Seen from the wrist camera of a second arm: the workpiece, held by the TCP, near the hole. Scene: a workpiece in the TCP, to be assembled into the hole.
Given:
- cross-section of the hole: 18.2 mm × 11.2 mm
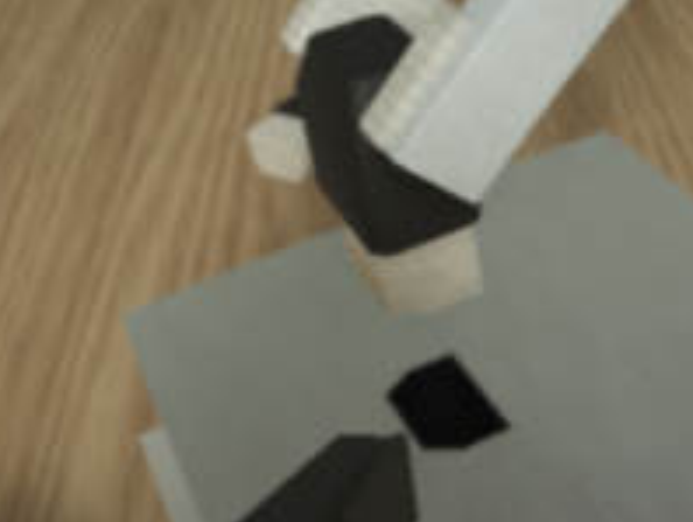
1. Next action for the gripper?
It's lined up and straight, so guide it straight in.
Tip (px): [411, 272]
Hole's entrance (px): [442, 405]
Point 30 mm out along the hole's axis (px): [399, 210]
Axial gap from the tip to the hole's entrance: 21 mm
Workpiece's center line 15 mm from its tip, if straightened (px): [389, 163]
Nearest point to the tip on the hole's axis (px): [412, 273]
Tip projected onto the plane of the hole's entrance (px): [440, 405]
